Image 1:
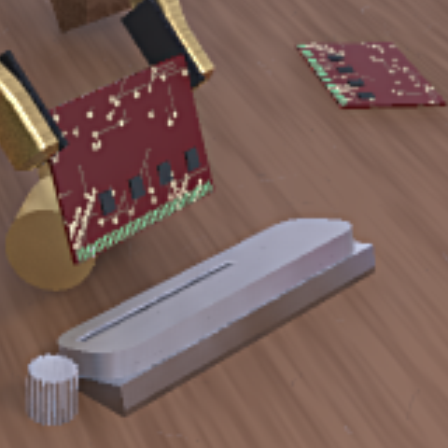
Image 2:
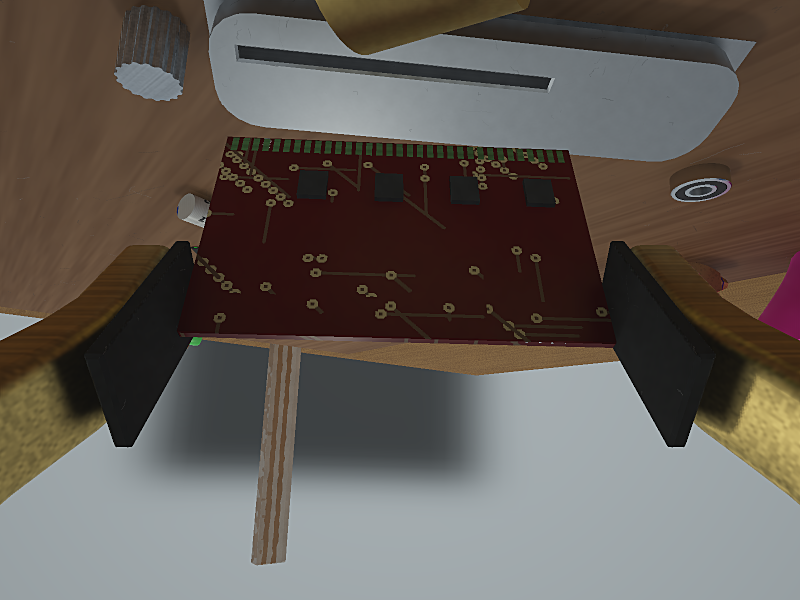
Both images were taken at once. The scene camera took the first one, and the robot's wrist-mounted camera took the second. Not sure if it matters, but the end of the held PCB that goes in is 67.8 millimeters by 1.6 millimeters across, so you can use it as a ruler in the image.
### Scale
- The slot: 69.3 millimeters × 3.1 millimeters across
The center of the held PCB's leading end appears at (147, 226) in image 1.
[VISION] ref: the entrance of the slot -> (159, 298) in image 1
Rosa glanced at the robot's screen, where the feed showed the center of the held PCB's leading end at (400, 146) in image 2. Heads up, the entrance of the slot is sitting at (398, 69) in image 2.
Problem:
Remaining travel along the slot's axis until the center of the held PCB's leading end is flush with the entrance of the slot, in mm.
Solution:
23 mm
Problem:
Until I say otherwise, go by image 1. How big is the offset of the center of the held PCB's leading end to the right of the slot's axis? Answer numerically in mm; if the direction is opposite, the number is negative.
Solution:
0
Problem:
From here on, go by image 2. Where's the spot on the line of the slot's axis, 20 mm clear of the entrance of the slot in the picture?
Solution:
(398, 133)
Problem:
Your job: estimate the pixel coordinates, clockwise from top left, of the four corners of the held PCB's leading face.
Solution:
(234, 136), (562, 149), (559, 155), (236, 142)
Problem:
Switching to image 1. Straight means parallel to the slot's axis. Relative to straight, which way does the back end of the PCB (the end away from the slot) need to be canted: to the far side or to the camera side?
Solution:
Camera side
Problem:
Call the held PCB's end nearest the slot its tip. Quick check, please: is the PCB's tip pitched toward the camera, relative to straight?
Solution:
Yes
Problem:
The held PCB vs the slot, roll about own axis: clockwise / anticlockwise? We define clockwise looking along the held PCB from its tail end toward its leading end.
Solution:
anticlockwise
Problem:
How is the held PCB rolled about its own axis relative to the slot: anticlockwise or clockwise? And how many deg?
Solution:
4° anticlockwise
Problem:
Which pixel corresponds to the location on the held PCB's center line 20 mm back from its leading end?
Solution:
(132, 163)
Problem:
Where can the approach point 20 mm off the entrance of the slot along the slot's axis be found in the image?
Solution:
(148, 237)
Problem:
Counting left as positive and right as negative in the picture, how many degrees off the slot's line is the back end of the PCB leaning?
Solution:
3°
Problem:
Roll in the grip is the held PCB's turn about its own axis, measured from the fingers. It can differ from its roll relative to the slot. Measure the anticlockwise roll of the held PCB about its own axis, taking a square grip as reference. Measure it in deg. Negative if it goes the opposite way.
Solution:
-3
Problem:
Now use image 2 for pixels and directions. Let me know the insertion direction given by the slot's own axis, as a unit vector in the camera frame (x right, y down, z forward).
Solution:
[-0.01, -0.85, 0.52]
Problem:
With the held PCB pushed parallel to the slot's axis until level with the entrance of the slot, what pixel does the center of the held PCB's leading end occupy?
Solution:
(399, 70)
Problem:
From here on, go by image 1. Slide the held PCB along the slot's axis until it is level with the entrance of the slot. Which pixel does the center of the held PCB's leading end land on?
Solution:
(160, 298)
